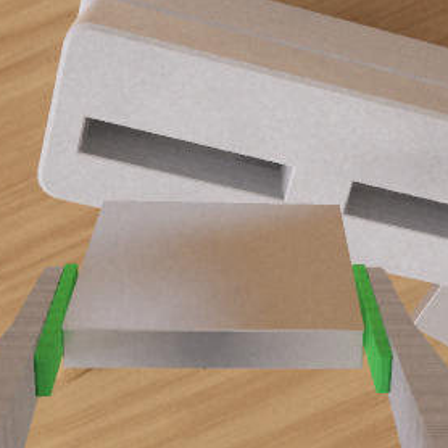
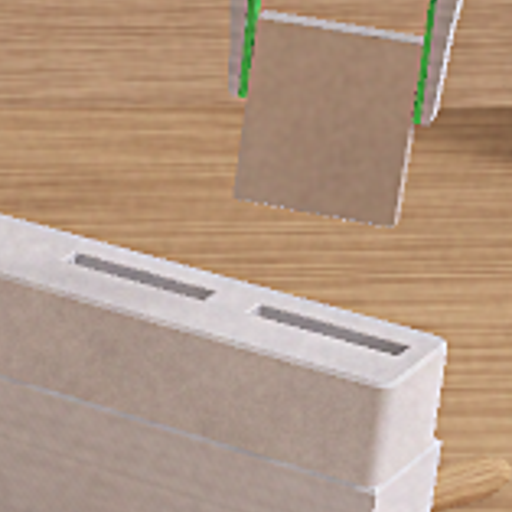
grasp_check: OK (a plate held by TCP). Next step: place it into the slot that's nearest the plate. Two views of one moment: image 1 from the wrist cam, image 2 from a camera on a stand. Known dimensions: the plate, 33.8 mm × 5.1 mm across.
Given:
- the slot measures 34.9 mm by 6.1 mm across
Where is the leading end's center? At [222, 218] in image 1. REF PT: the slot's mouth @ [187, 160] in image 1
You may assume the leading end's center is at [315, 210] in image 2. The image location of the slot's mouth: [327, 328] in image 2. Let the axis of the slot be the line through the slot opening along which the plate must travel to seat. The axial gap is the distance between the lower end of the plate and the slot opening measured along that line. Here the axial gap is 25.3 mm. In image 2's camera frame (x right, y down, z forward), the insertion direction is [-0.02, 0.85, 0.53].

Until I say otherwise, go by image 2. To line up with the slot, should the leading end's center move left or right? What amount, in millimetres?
Right, 5.7 mm
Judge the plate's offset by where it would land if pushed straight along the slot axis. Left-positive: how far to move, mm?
-5.7 mm
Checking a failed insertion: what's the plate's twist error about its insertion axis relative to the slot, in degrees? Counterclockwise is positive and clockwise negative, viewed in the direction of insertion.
13°
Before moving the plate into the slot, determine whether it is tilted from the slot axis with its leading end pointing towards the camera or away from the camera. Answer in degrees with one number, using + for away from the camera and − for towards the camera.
-1
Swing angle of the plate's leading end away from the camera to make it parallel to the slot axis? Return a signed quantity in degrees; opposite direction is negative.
1
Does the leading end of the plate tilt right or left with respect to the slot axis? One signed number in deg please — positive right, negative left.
-1
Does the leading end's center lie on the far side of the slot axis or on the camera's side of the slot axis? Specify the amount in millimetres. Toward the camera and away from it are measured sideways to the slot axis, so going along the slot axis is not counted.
Far side, 1.5 mm
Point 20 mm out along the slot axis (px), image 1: [183, 202]
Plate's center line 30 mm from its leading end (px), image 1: [216, 314]
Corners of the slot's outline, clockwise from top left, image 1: [85, 117], [293, 167], [284, 200], [78, 152]
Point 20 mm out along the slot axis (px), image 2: [339, 239]
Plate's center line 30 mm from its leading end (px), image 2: [336, 68]
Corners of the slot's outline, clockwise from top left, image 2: [246, 312], [260, 303], [409, 345], [396, 355]
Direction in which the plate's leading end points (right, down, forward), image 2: [-0.05, 0.85, 0.52]
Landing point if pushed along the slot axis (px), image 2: [300, 323]
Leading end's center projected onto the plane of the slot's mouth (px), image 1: [223, 163]
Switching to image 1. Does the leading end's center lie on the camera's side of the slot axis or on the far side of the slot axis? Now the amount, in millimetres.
Far side, 0.2 mm
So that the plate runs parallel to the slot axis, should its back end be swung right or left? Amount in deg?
Right, 1°
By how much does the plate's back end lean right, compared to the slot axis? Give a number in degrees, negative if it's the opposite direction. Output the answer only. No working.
-1
